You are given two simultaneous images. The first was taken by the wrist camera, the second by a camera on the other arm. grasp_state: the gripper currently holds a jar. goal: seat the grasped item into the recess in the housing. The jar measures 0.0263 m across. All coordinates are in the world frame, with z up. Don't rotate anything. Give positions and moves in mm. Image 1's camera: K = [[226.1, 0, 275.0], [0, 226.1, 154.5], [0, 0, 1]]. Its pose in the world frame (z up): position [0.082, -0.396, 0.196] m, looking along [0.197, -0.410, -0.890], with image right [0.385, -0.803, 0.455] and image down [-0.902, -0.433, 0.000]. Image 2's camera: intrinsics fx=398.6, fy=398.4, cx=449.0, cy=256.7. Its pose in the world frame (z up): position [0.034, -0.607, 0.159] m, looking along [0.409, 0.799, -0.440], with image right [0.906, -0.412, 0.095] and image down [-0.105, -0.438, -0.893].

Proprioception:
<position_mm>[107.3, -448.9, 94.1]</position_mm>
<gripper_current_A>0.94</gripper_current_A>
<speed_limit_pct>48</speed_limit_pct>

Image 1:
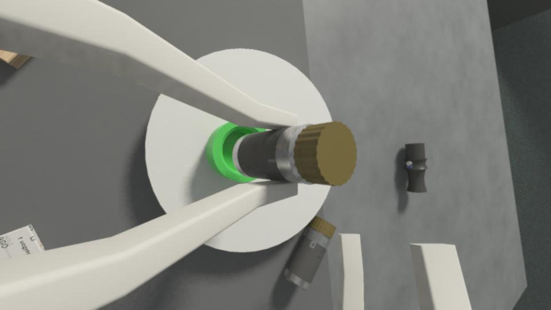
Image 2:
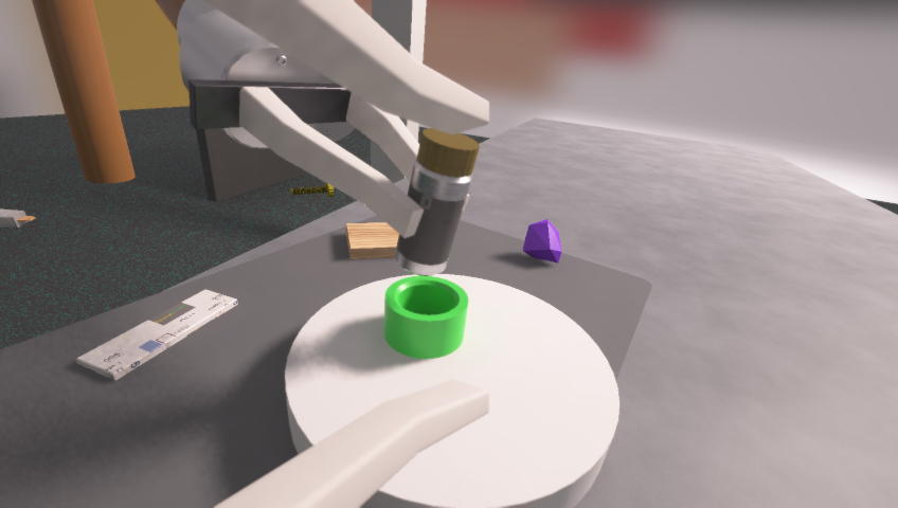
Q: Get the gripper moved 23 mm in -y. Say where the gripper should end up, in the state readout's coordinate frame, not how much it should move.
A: [107.3, -471.9, 94.1]
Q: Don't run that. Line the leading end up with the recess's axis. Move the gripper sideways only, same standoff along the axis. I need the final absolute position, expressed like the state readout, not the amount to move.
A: [112.0, -450.4, 94.1]
